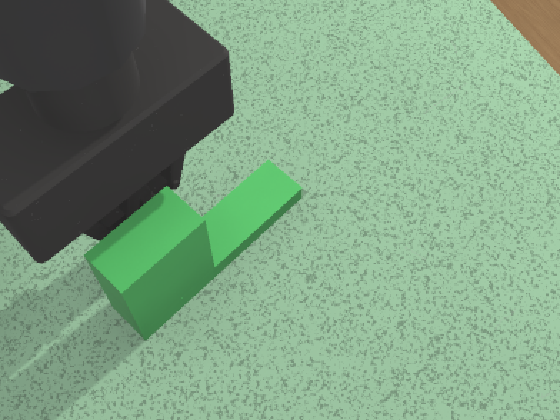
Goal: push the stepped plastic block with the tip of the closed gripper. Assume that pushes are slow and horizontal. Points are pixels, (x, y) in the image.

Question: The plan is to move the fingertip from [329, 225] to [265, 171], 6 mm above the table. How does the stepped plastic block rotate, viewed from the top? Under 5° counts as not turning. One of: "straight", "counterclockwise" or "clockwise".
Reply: counterclockwise
